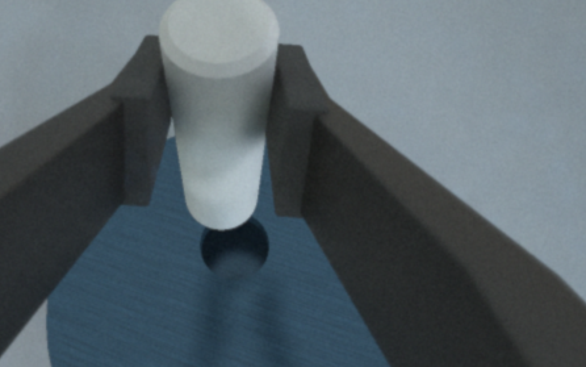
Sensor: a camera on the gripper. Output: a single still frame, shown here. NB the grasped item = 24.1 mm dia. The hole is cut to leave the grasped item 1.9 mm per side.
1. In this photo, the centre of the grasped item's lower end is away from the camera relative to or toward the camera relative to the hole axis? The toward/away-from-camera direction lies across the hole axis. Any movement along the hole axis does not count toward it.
Away
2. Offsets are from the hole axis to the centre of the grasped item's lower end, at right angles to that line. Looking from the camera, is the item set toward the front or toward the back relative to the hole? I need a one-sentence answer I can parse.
It is set toward the back.
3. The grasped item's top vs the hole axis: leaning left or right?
Right
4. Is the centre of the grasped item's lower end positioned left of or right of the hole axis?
Left
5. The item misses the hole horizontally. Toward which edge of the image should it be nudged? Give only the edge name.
right
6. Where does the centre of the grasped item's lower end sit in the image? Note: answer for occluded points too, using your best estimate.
[221, 196]
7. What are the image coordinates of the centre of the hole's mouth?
[234, 244]
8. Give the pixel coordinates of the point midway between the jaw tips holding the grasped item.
[220, 84]
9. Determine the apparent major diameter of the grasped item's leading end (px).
59 px
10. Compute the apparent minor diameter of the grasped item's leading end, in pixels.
55 px
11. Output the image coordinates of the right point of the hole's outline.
[268, 240]
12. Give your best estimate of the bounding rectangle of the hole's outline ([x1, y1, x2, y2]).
[199, 211, 269, 280]
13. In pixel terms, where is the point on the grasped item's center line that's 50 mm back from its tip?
[220, 120]
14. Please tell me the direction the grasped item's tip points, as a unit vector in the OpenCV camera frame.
[0.03, 0.54, 0.84]
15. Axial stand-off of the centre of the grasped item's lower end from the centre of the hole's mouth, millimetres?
41.1 mm
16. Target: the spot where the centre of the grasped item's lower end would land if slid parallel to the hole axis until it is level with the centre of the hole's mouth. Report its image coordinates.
[227, 237]
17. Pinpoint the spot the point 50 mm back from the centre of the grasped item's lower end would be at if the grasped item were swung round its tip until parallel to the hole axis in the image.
[210, 119]
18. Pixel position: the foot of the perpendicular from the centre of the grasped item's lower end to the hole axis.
[230, 204]
